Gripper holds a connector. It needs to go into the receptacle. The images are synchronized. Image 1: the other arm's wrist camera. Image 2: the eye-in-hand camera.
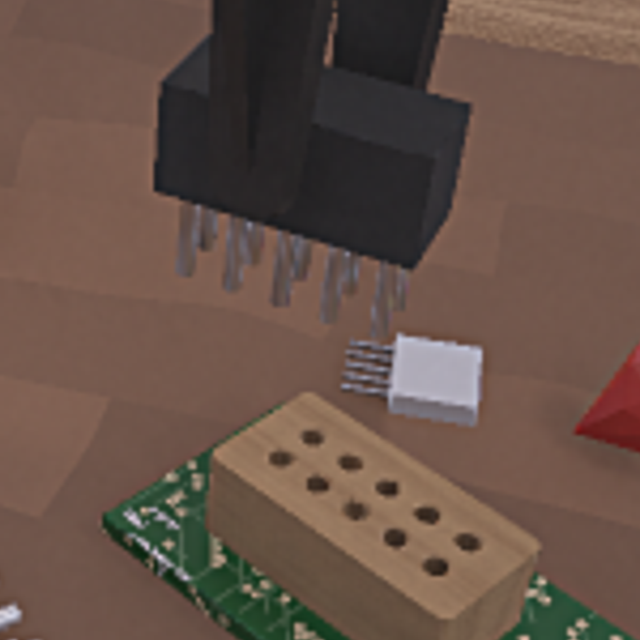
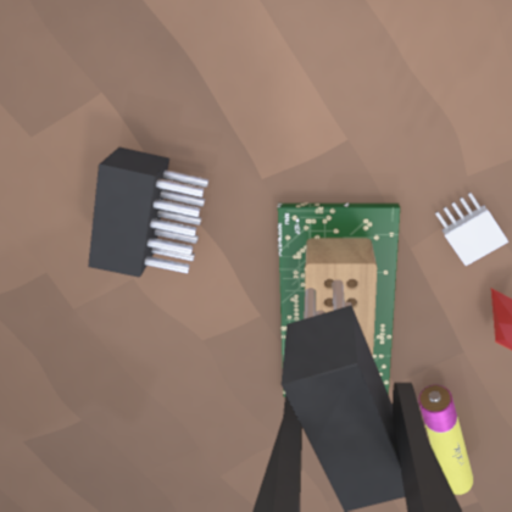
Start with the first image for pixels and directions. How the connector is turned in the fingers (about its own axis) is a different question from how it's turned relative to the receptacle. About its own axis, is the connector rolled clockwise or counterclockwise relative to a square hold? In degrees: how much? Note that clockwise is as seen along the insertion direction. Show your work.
Across its leading end, its midline runs from (187, 255) to (396, 322)
Square in the fingers, that would run from (208, 238) to (376, 341)
So it's rolled about 20° counterclockwise
Final answer: 20° counterclockwise

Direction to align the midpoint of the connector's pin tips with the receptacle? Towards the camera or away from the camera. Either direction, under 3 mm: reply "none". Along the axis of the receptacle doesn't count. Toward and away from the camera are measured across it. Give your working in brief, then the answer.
The first image: leading end at (289, 288), receptacle at (372, 497)
The second image: leading end at (342, 332), receptacle at (340, 321)
Let g be the gap along the axis, d the offset away from the first image's camera, and s the offset to the right in the first image
s ≈ -18.0 mm
In the first image it looks 29.2 mm out along the axis: 0.74 g + 0.67 d + 0.03 s = 29.2
In the second image it looks 2.9 mm out along the axis: 0.64 g - 0.39 d + 0.66 s = 2.9
Solving: g = 30.0 mm, d = 11.3 mm
Final answer: towards

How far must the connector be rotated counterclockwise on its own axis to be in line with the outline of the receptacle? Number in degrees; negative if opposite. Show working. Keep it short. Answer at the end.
Across its leading end, its midline runs from (187, 255) to (396, 322)
Matched to the receptacle, that would run from (208, 238) to (376, 341)
So it's rolled about 20° counterclockwise
Final answer: -20

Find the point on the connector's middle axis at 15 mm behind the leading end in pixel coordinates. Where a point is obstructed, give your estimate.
(300, 207)

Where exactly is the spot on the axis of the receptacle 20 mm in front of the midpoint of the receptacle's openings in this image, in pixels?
(390, 401)

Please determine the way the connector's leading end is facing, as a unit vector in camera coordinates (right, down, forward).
[-0.03, 0.78, 0.62]

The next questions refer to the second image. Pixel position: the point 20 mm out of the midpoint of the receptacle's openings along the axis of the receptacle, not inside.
(343, 364)

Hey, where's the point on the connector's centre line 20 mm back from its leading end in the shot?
(346, 388)

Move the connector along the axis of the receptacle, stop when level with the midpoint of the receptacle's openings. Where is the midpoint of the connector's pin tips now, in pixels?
(338, 271)

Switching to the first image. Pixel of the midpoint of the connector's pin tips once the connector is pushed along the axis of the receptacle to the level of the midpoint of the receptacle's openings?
(269, 432)
